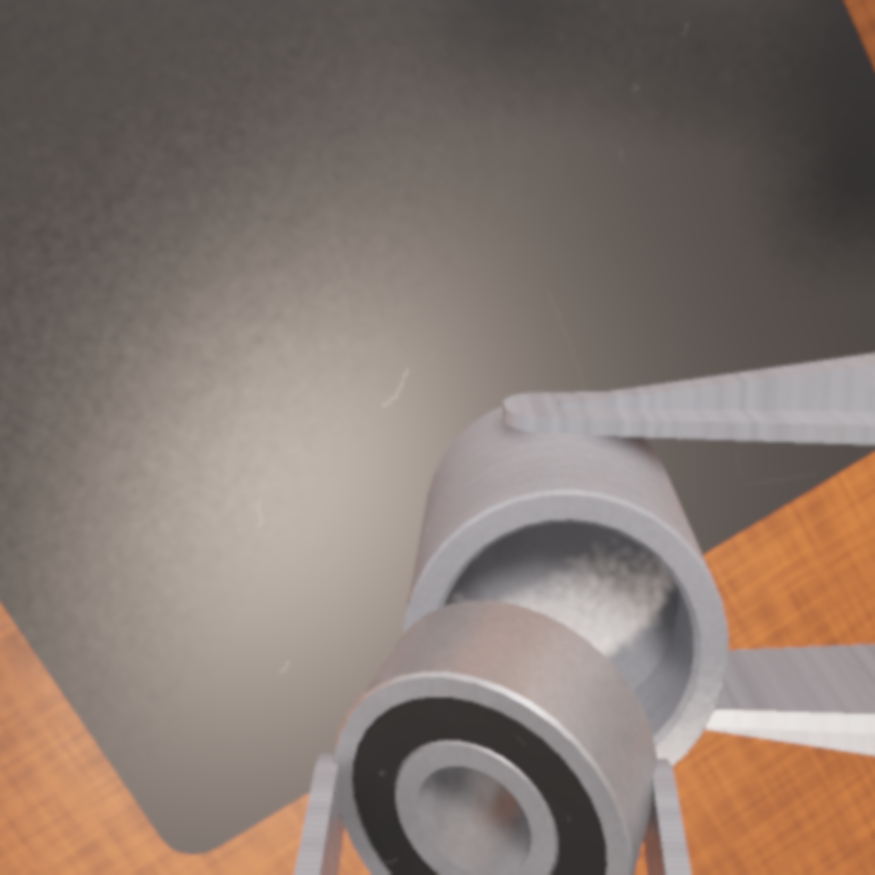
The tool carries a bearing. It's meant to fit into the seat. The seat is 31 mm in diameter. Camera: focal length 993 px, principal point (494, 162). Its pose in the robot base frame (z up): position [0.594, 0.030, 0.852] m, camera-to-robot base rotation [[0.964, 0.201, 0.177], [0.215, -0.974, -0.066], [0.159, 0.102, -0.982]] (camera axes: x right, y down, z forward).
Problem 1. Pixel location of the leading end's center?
(513, 733)
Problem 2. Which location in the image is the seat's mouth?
(565, 650)
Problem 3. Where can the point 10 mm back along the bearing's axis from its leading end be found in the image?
(479, 807)
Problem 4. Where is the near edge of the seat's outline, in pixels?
(557, 525)
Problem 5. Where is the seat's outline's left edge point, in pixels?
(436, 658)
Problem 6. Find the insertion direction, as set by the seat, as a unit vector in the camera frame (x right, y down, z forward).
[0.01, -0.07, 1.00]
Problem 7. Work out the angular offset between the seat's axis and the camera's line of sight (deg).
30°
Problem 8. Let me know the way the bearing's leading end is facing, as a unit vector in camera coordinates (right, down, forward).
[0.35, -0.18, 0.92]
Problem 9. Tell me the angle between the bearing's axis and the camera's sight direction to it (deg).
45°
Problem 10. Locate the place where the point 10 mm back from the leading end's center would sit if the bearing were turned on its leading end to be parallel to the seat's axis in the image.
(515, 800)
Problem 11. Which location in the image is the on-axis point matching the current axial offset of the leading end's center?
(573, 723)
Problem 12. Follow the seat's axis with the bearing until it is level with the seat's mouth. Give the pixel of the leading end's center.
(512, 660)
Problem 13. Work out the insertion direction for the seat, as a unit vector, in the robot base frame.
[0.17, 0.00, -0.99]
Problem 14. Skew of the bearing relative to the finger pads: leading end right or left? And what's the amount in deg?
right, 20°
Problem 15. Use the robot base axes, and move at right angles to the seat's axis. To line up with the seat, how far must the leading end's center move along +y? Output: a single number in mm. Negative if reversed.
+3
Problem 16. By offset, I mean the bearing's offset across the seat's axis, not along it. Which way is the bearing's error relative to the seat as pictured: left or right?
Left
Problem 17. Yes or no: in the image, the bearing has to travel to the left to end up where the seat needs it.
No
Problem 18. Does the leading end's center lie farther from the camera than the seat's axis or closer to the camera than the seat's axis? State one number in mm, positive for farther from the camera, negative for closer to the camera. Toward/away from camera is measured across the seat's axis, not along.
+1
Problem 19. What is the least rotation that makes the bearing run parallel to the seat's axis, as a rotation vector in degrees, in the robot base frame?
[-11, 18, -2]
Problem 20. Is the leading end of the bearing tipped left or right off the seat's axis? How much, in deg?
right, 20°
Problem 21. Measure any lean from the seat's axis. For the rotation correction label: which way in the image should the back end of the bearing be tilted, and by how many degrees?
Right, 20°
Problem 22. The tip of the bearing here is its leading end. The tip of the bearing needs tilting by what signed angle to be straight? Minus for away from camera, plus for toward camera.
-6°
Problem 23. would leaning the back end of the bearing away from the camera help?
no
